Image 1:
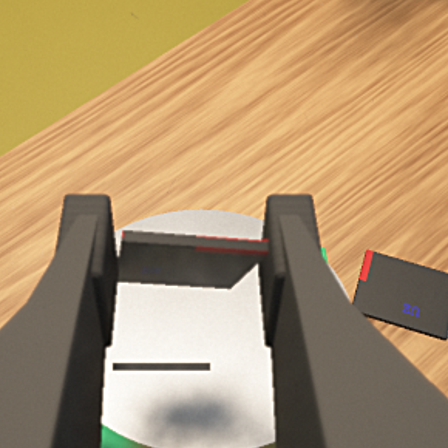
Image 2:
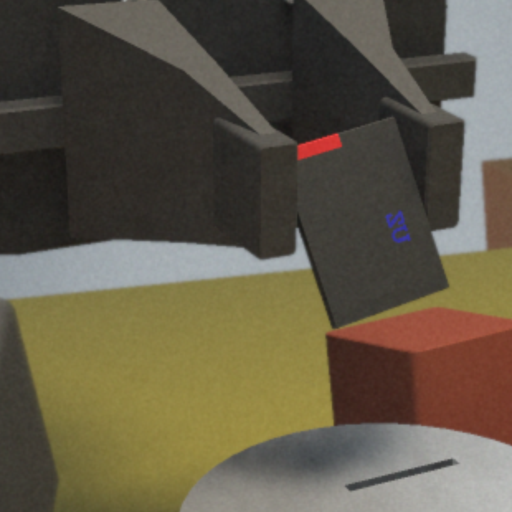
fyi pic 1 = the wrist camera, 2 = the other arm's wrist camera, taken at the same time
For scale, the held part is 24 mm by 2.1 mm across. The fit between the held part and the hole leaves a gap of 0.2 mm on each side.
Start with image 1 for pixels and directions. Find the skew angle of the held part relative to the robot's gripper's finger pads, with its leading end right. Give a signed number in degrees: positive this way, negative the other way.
-8
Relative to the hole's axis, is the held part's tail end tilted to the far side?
no
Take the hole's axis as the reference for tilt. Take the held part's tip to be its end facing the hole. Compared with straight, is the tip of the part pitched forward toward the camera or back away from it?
The tip is pitched back away from the camera.
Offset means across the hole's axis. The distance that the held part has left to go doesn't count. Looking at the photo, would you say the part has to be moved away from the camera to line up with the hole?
Yes
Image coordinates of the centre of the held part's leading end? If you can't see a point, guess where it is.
(173, 281)
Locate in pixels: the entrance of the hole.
(161, 366)
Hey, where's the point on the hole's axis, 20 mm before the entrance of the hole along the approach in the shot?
(158, 317)
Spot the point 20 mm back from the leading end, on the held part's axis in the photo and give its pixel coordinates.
(186, 258)
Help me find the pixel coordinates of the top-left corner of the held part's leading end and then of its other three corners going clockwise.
(115, 272), (230, 279), (230, 289), (115, 282)
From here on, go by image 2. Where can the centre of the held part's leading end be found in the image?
(391, 308)
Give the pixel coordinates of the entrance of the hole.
(402, 474)
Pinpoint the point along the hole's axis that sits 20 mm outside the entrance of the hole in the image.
(408, 380)
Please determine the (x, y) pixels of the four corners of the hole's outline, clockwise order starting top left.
(343, 485), (452, 458), (459, 463), (350, 491)
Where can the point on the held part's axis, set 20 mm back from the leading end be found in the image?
(356, 200)
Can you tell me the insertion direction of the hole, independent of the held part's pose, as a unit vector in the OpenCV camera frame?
[-0.06, 0.87, 0.50]
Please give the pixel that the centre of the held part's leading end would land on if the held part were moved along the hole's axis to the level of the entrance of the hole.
(382, 474)
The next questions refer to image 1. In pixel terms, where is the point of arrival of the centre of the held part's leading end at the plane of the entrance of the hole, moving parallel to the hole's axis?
(175, 371)
